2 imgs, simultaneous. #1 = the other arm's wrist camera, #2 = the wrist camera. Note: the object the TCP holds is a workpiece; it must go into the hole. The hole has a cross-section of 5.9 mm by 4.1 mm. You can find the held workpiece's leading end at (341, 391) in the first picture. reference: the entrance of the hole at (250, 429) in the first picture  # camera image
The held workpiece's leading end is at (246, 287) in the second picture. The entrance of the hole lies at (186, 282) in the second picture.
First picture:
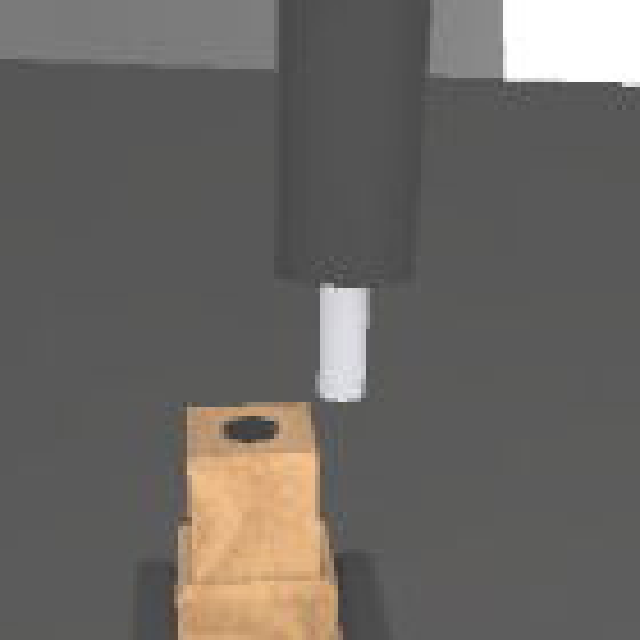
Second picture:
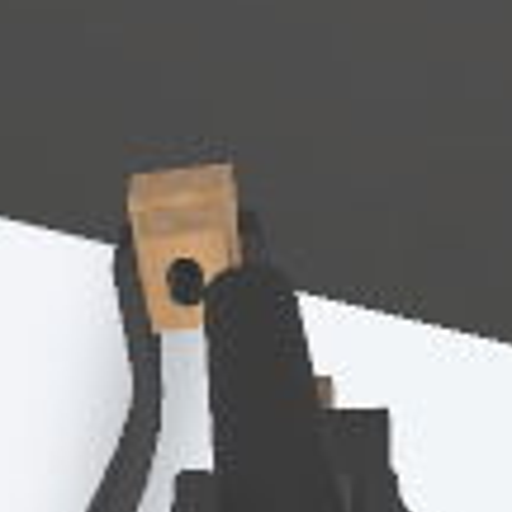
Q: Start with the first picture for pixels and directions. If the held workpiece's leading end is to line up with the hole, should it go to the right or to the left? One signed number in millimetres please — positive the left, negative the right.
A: 7

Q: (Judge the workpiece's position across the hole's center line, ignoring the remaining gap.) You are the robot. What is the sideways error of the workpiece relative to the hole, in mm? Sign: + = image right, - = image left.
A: +7 mm

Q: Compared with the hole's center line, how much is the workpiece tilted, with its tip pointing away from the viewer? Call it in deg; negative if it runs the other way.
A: -1
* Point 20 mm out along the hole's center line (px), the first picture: (241, 171)
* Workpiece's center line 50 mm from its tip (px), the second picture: (271, 458)
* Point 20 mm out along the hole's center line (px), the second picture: (182, 343)
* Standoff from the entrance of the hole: 3 mm
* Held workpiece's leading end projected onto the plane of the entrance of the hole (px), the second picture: (246, 278)
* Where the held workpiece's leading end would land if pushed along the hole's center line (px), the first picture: (341, 427)
